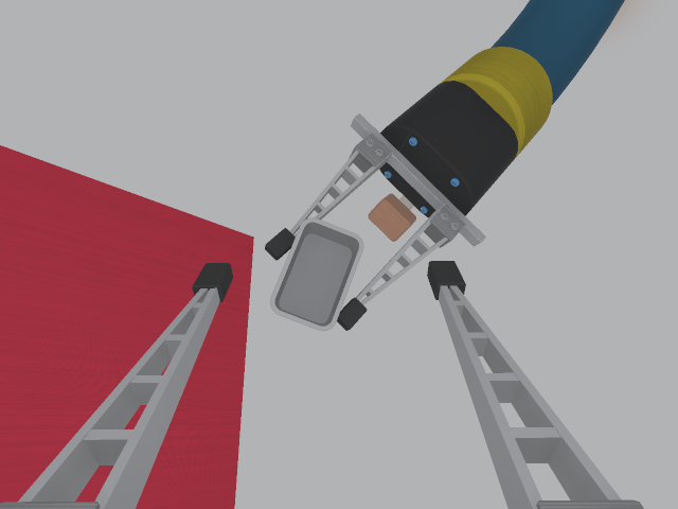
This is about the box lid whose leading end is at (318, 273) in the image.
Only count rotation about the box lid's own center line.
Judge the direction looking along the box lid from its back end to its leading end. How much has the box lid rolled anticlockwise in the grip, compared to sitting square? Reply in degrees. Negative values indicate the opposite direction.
-24
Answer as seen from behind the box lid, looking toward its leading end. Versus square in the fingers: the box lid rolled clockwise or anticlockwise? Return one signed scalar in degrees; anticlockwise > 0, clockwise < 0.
-24
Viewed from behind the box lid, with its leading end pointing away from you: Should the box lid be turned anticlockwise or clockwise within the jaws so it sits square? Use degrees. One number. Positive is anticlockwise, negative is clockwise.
24
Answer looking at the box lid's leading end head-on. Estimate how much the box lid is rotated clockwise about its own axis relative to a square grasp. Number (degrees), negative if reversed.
-24
